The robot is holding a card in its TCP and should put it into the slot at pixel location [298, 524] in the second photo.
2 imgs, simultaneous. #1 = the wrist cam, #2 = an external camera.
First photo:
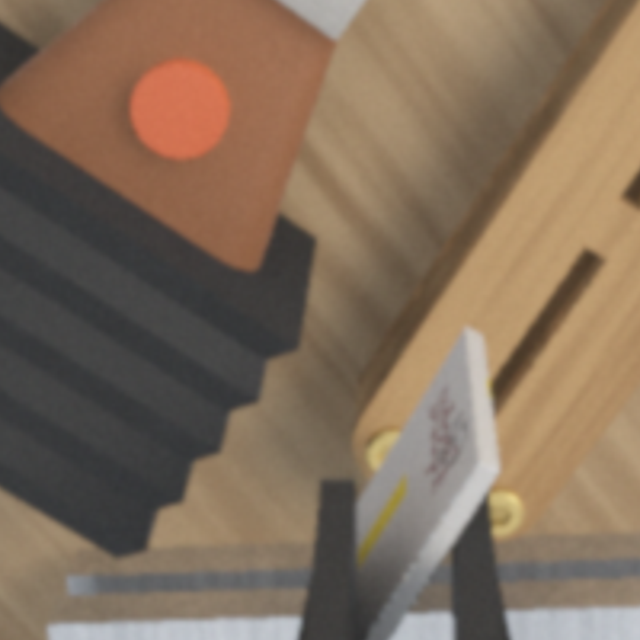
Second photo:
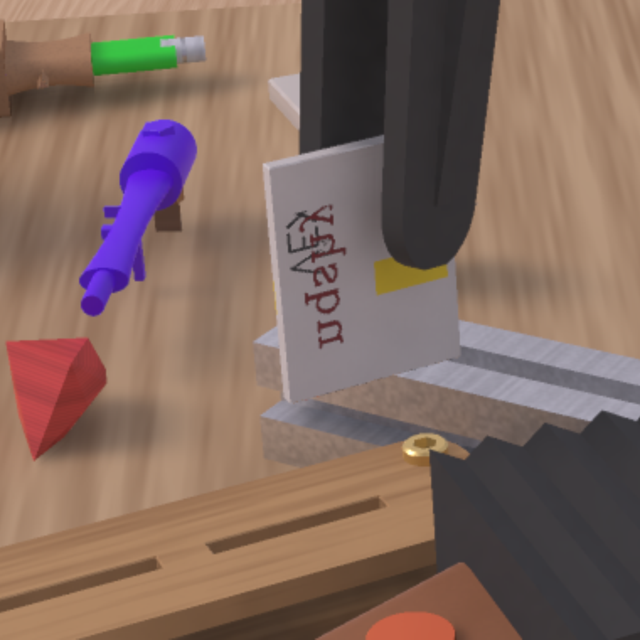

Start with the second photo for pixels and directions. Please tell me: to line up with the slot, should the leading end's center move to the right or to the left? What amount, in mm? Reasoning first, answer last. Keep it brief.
Leading end at (373,377), slot at (298,524)
Gap along the axis ≈ 25.8 mm
Pushed straight in, it lands at (386,553)
Its miss has a component of 86.1 px to the right
Scale that way ≈ 7.54 px/mm
Offset = 86.1 / 7.54 = 11.4 mm
Answer: 11.4 mm left
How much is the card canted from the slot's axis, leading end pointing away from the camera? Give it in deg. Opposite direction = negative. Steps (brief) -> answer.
Leading end at (373,377)
30 mm back along its center line: (356,159)
If it were straight, that would be at (356,159)
The difference has a component of 0.0 px nearer to the camera
At about 3.05 px/mm, that's 0.0 / 3.05 = 0.0 mm
Its back end leans asin(0.0 / 30) = 0° that way
Answer: 0
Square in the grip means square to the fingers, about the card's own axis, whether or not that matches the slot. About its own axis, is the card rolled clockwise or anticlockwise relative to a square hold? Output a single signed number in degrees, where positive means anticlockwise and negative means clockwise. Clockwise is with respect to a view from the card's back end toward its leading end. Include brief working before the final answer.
Across its leading end, its midline runs from (287,401) to (457,354)
Square in the fingers, that would run from (317,416) to (426,340)
So it's rolled about 29° clockwise
Answer: -29
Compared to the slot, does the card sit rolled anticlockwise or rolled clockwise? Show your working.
Across its leading end, its midline runs from (287,401) to (457,354)
Matched to the slot, that would run from (285,399) to (459,356)
So it's rolled about 3° anticlockwise
Answer: Anticlockwise
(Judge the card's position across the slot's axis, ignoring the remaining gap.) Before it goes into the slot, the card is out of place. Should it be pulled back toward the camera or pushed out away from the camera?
Pushed out
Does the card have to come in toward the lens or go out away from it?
out
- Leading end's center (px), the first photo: (418,420)
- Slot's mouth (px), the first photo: (538,336)
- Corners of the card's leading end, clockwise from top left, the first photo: (465,325), (482,334), (373,510), (357,502)
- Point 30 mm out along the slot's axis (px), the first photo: (560,441)
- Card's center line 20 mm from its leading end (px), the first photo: (420,508)
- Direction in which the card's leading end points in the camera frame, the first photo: [0.00, -0.39, 0.92]
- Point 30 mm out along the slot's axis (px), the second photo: (279,323)
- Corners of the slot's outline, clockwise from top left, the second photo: (206,542), (379,495), (388,505), (214,553)
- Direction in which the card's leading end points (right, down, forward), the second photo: [0.05, 0.92, 0.40]
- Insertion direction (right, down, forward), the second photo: [0.05, 0.92, 0.40]
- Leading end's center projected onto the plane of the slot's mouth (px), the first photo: (416,332)
